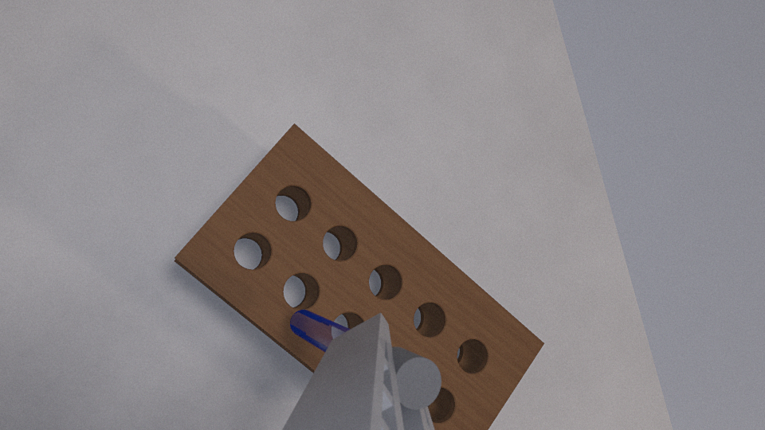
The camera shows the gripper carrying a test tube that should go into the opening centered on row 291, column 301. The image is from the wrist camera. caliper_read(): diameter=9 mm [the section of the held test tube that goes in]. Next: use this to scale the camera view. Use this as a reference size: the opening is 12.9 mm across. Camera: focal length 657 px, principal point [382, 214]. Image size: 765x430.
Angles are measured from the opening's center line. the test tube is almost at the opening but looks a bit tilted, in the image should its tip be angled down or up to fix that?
its tip should be angled down.
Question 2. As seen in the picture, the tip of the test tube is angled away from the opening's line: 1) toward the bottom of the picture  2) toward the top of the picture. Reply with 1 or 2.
2
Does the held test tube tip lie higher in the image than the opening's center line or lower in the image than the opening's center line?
Lower
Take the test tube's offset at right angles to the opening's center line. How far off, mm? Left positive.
2 mm
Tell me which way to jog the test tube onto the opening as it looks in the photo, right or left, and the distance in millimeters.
Right, 2 millimeters
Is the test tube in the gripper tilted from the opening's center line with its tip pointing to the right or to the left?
Left
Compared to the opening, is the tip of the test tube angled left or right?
Left.
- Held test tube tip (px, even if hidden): [302, 322]
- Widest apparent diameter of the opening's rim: 37 px
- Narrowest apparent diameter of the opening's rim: 36 px
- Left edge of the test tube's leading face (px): [290, 322]
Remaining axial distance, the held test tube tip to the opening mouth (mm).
Can't tell exactly when looking along the axis: about 0 to 17 mm. A look from the side would settle it.
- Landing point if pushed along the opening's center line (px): [296, 321]
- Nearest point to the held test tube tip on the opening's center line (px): [307, 291]
